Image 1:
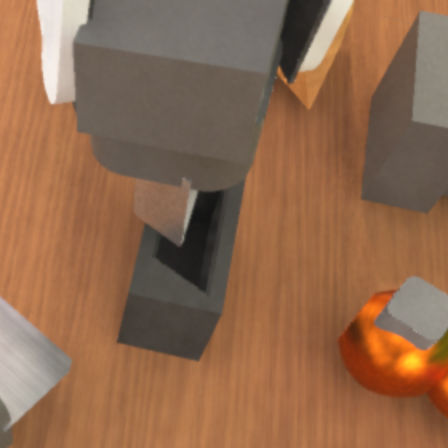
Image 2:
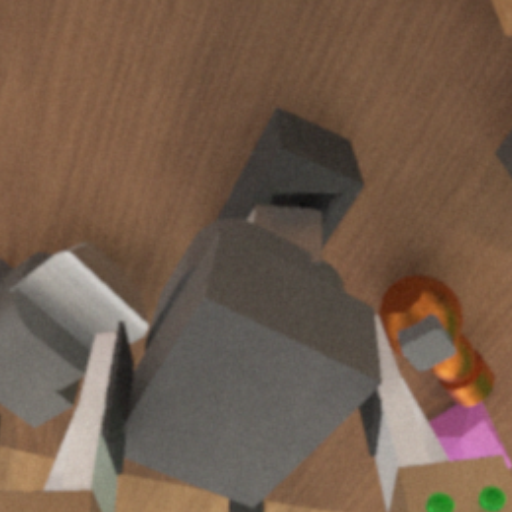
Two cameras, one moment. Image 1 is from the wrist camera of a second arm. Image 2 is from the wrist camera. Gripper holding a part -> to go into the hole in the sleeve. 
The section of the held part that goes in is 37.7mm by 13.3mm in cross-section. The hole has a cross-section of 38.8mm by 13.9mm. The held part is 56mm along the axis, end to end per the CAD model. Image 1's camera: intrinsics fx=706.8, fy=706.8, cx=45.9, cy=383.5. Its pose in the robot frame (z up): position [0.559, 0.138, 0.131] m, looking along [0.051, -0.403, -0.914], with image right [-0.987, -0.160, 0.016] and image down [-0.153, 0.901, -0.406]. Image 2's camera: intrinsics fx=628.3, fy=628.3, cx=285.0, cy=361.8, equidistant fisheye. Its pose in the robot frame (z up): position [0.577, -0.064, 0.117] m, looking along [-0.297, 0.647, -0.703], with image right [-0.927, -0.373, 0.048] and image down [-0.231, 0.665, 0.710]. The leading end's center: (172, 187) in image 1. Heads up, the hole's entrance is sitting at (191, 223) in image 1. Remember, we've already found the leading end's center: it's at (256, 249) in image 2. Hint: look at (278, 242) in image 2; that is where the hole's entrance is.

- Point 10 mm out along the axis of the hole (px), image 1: (199, 198)
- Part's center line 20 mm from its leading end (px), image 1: (179, 126)
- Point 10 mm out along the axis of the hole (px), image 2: (279, 264)
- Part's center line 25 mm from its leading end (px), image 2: (247, 311)
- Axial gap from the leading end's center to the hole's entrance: 9.7 mm
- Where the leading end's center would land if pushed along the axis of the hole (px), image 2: (256, 227)
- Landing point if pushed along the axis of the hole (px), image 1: (165, 212)
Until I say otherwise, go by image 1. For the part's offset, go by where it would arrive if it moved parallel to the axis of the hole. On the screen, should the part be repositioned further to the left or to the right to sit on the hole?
It should be repositioned further to the right.
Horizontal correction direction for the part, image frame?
right
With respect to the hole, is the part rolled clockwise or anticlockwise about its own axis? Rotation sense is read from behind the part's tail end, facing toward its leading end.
Clockwise
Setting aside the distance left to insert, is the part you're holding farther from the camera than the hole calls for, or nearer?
Farther
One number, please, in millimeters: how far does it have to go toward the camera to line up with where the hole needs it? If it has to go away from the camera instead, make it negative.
+1.3 mm
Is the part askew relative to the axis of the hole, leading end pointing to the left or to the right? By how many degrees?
6° right
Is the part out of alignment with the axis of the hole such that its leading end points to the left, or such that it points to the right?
Right
